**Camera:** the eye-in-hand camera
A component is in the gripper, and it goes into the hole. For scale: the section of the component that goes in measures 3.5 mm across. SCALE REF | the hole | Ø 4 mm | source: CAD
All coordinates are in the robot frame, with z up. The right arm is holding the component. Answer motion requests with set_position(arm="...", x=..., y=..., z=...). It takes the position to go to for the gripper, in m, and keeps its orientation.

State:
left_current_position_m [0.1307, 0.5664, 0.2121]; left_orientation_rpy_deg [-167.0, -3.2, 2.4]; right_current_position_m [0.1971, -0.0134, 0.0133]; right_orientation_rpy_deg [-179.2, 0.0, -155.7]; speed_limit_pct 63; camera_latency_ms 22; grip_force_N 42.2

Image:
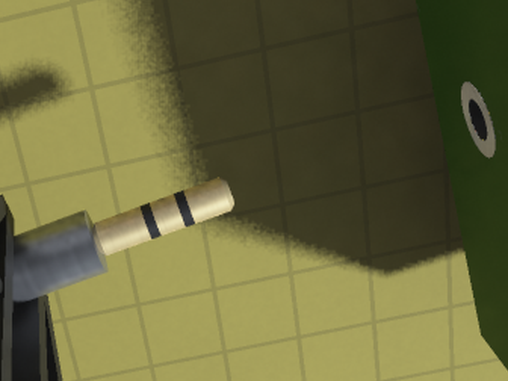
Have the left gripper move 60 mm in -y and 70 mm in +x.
set_position(arm="left", x=0.2007, y=0.5064, z=0.2121)
